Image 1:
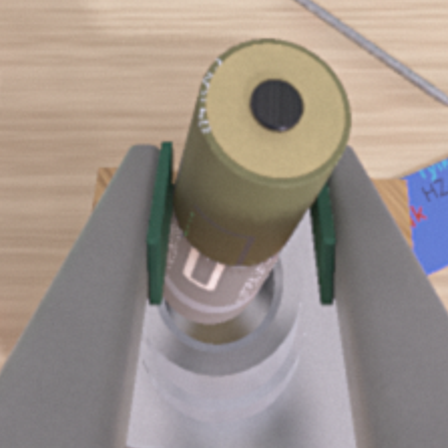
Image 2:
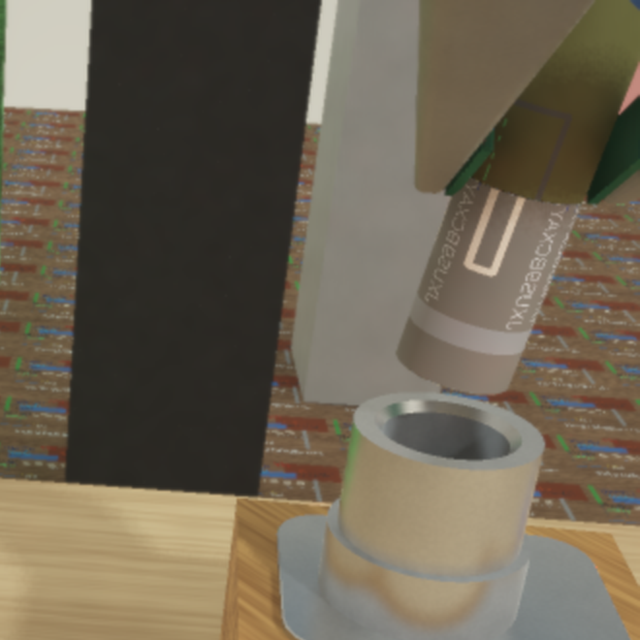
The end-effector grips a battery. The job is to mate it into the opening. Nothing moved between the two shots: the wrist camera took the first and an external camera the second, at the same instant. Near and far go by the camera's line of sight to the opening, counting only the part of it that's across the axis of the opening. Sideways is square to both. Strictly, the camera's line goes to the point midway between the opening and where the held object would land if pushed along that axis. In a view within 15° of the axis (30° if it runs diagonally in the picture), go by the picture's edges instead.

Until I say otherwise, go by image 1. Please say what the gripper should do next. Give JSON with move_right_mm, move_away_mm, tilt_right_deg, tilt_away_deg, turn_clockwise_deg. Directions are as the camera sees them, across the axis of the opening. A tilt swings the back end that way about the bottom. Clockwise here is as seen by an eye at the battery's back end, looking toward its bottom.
{"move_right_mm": 1.7, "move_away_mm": 0.8, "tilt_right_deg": -9, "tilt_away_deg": 2, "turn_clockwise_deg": 0}
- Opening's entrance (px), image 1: (218, 278)
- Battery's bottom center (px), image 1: (208, 264)
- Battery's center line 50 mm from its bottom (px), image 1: (251, 165)
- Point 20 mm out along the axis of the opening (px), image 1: (216, 245)
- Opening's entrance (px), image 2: (447, 428)
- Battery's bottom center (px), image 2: (451, 370)
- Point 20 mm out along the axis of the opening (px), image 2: (466, 329)
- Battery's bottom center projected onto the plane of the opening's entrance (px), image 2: (439, 430)
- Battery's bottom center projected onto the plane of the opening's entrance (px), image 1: (210, 283)
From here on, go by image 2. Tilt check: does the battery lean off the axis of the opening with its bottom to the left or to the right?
Left
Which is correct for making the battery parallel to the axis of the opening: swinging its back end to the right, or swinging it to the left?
Left
